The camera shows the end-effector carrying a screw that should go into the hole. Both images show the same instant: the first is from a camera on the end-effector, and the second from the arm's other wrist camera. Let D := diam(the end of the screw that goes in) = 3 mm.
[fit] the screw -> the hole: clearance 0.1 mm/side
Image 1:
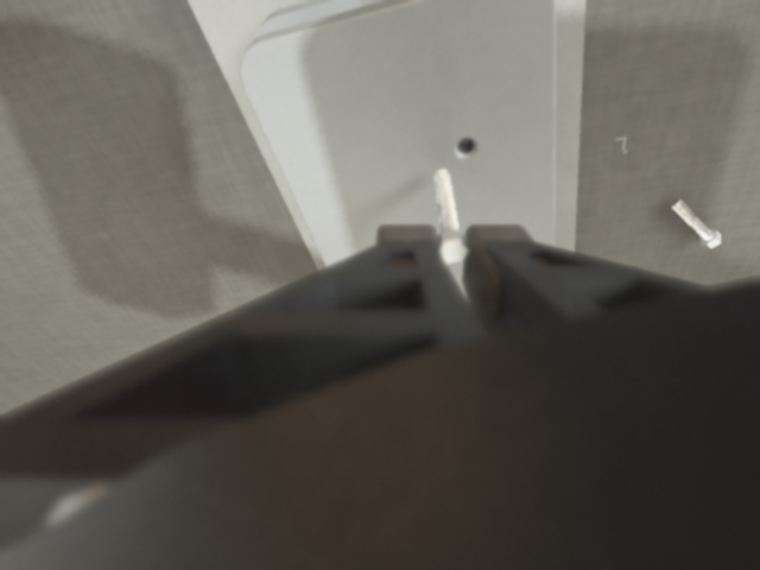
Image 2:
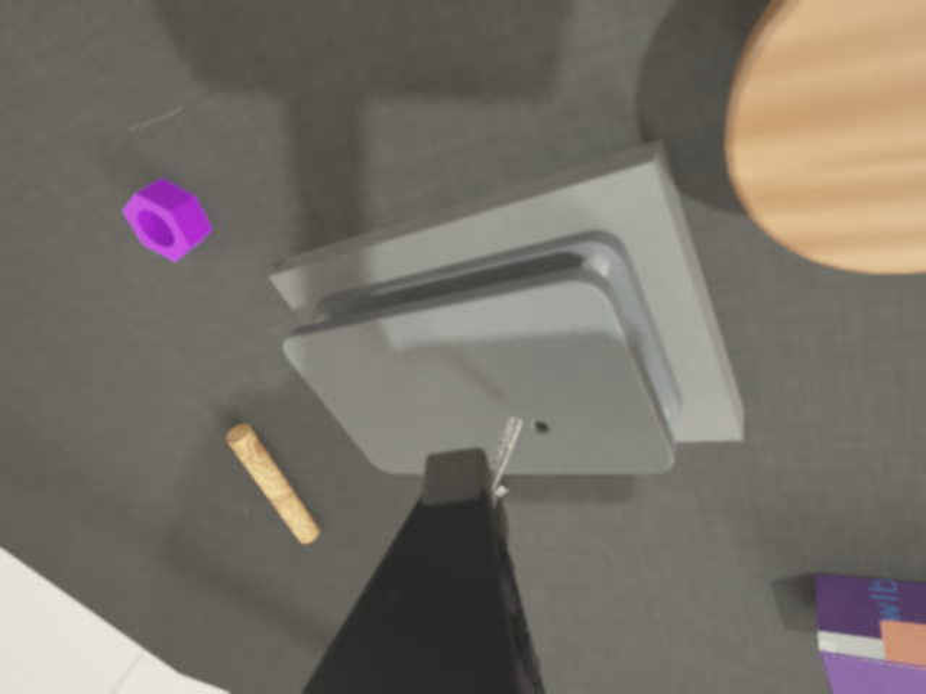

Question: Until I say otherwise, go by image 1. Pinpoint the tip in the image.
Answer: (441, 175)
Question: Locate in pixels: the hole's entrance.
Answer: (466, 148)
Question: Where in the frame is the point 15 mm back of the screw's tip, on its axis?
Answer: (448, 223)
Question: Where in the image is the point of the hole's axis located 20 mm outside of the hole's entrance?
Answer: (480, 210)
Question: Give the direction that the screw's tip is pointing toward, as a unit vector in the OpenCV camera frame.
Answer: [0.00, -0.70, 0.71]
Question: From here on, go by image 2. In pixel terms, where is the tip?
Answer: (515, 421)
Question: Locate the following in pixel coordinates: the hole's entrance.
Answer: (540, 428)
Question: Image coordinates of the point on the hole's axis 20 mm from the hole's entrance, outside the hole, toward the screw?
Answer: (513, 500)
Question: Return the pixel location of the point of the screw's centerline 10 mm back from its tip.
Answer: (500, 455)
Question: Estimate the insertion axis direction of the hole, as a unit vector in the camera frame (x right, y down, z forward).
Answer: [0.35, -0.64, 0.69]
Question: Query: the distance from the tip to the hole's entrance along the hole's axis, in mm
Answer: 3
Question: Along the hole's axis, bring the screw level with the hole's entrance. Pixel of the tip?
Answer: (518, 412)
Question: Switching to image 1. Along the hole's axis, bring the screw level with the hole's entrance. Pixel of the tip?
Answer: (440, 167)
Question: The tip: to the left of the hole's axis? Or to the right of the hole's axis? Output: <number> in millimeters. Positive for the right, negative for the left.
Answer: -5
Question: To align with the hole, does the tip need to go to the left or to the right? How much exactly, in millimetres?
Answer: 5 mm right
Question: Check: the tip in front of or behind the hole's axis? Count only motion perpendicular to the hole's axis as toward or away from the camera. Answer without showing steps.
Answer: behind
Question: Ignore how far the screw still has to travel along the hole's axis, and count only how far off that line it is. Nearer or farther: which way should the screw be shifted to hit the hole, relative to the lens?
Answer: Nearer
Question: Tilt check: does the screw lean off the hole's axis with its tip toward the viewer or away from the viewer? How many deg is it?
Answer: 0°
